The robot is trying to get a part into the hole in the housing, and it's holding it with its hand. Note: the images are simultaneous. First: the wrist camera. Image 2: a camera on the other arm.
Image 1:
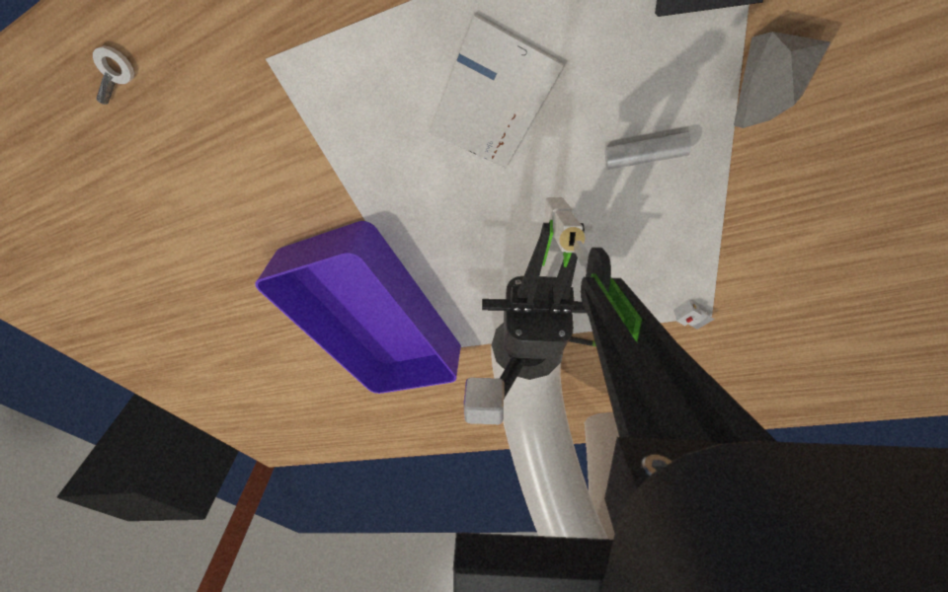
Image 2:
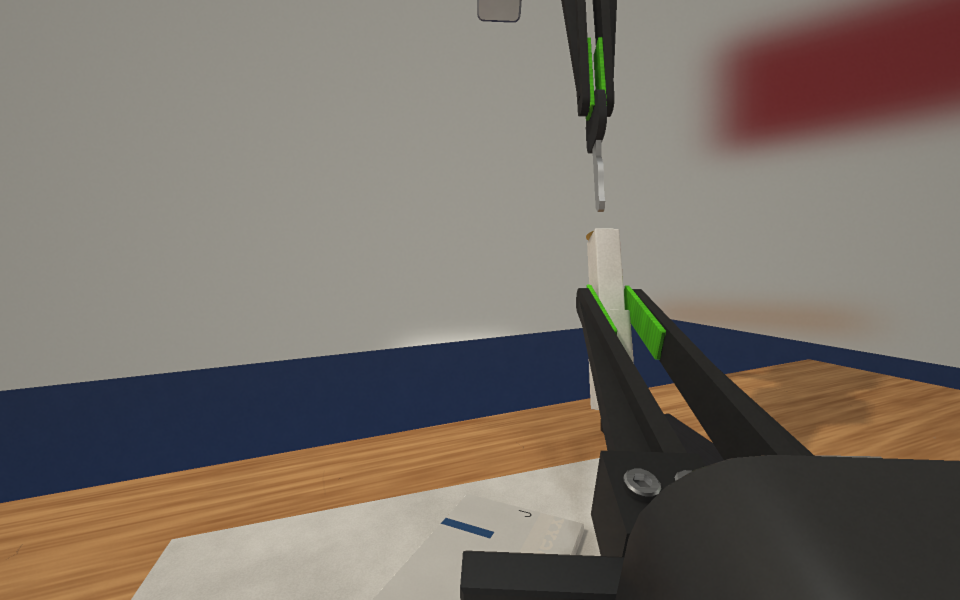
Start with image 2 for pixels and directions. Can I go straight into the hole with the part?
Yes. It's lined up and straight, so push it straight in.
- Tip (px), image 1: (576, 245)
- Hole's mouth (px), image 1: (572, 239)
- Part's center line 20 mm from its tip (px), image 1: (584, 259)
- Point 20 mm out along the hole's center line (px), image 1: (579, 251)
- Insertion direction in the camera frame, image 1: [0.04, -0.41, 0.91]
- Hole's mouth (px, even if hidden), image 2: (602, 235)
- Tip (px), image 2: (601, 210)
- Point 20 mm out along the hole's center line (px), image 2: (599, 191)
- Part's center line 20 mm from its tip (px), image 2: (598, 168)
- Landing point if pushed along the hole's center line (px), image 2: (602, 235)
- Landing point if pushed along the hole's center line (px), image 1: (572, 239)
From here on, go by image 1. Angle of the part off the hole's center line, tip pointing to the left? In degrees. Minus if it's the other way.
0.0
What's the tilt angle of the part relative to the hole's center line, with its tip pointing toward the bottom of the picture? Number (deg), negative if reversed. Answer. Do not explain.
0.0
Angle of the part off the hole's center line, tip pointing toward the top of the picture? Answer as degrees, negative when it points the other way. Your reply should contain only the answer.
0.0
